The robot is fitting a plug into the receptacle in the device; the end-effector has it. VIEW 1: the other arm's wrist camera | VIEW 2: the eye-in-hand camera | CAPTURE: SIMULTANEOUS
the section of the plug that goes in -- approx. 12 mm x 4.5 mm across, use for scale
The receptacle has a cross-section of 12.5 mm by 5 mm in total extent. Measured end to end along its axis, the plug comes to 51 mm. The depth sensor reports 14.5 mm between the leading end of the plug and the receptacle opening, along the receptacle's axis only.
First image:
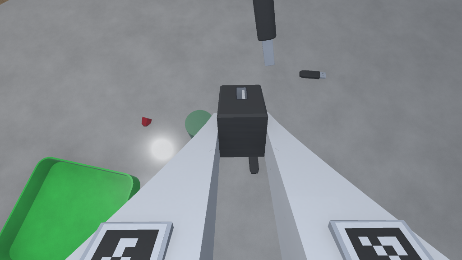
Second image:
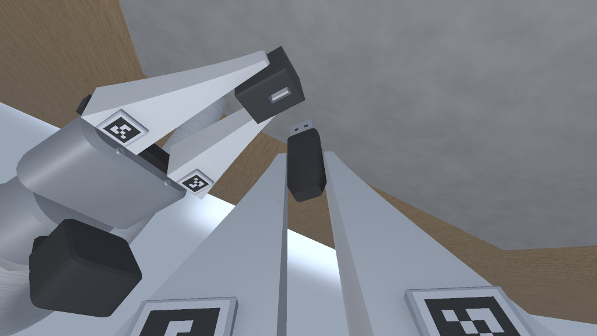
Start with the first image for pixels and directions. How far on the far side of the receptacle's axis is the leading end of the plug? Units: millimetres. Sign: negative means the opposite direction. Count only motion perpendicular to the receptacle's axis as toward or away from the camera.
6.0

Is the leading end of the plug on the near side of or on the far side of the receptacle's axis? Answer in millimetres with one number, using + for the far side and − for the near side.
6.0

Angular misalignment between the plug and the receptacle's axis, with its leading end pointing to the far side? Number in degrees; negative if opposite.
3.3

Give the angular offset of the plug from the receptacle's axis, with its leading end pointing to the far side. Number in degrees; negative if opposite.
3.3

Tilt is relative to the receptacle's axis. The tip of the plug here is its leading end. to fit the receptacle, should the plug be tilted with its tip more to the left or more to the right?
left

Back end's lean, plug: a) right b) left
b

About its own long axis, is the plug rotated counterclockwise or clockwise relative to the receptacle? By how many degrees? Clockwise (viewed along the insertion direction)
Clockwise, 3.8°

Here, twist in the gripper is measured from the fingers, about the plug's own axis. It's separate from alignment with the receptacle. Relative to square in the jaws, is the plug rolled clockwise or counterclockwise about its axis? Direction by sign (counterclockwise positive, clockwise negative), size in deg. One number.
21.6
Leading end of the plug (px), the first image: [268, 60]
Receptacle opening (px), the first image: [241, 93]
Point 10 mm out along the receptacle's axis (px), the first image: [241, 74]
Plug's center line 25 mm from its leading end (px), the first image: [262, 2]
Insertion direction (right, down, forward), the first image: [0.03, 0.80, 0.60]
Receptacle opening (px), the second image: [279, 95]
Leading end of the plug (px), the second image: [302, 125]
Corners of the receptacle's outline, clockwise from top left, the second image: [266, 97], [287, 86], [292, 93], [271, 104]
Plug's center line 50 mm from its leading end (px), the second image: [307, 193]
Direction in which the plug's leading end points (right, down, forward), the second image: [-0.03, -0.64, 0.77]
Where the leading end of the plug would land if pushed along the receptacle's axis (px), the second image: [298, 108]
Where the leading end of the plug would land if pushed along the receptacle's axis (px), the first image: [266, 88]

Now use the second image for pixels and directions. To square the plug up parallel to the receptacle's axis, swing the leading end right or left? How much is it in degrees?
Left, 5.3°

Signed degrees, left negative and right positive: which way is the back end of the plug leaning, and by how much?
-5.3°
